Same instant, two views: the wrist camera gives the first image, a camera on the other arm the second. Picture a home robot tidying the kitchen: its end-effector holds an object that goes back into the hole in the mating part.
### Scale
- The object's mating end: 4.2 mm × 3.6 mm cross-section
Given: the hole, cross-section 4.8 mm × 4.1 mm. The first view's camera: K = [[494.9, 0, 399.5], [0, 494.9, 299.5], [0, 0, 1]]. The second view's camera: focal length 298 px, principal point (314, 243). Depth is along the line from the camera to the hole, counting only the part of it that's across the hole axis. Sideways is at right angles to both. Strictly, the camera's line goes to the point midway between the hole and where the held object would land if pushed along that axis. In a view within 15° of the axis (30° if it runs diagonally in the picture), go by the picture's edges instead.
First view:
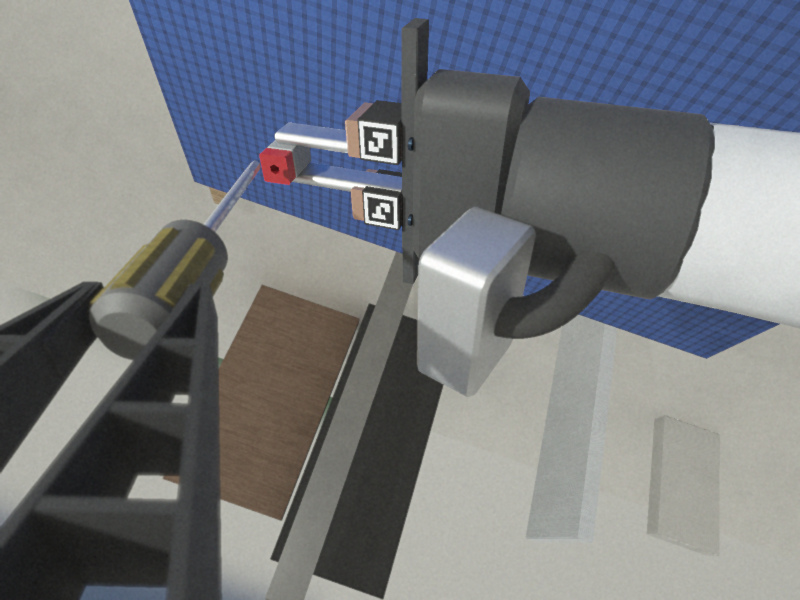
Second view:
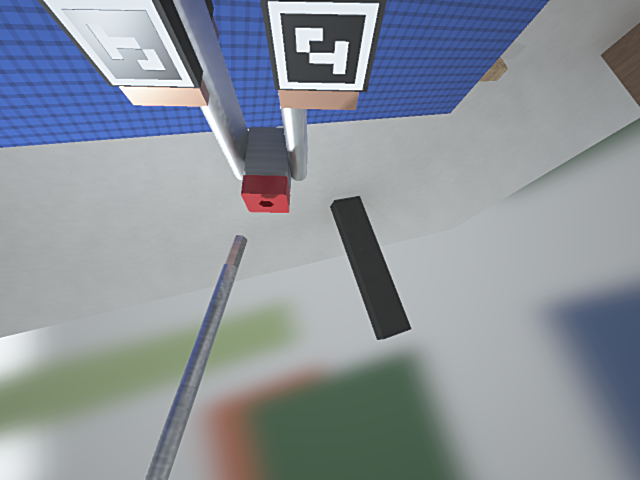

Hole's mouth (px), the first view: (274, 169)
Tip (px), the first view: (256, 165)
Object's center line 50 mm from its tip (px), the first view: (215, 219)
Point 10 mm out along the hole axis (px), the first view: (263, 180)
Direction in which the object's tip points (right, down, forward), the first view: [0.02, -0.57, 0.82]
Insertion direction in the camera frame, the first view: [0.28, -0.64, 0.72]
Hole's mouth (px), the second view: (266, 204)
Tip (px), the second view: (241, 238)
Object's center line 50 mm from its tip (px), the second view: (169, 441)
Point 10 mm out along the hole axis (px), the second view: (263, 235)
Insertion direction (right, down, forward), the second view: [0.03, -0.94, 0.33]
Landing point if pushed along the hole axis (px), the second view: (244, 205)
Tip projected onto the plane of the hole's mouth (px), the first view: (268, 153)

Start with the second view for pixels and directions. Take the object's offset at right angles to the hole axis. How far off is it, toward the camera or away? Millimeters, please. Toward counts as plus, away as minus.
-3 mm

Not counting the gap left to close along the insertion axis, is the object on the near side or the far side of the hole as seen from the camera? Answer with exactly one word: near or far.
far

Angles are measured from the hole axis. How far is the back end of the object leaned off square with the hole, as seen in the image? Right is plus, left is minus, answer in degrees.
-10°

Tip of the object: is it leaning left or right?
Right.

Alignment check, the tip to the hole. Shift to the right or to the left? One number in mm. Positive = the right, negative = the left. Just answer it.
6

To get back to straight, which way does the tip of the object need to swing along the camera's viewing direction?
Toward the camera

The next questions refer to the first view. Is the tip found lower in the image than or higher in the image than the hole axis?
Higher

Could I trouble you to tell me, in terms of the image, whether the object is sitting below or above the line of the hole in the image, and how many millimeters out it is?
Above, 6 mm

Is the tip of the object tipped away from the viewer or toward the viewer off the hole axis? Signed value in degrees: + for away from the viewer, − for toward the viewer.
16

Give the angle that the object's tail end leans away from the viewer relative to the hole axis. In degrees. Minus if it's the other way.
-16
